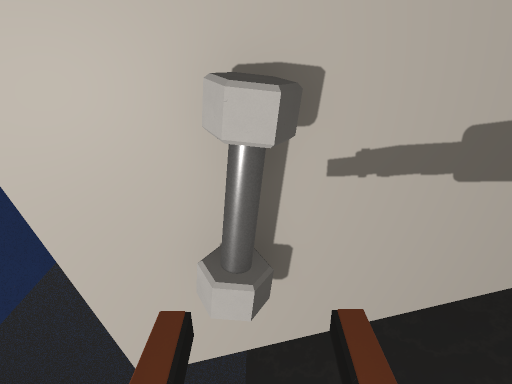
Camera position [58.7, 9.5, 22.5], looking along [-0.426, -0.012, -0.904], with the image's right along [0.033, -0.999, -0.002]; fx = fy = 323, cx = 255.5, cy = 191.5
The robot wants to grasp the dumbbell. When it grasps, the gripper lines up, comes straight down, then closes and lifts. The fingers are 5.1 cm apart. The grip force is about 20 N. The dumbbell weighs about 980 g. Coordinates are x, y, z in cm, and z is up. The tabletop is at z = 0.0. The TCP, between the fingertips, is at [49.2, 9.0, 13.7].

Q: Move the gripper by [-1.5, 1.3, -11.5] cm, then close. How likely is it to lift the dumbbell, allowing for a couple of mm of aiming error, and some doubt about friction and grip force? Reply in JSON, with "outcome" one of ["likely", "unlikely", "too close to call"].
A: {"outcome": "too close to call"}

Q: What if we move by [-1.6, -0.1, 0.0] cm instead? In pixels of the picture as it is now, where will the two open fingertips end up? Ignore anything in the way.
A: [196, 353] and [326, 352]

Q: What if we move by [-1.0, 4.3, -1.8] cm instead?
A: [101, 303] and [219, 302]
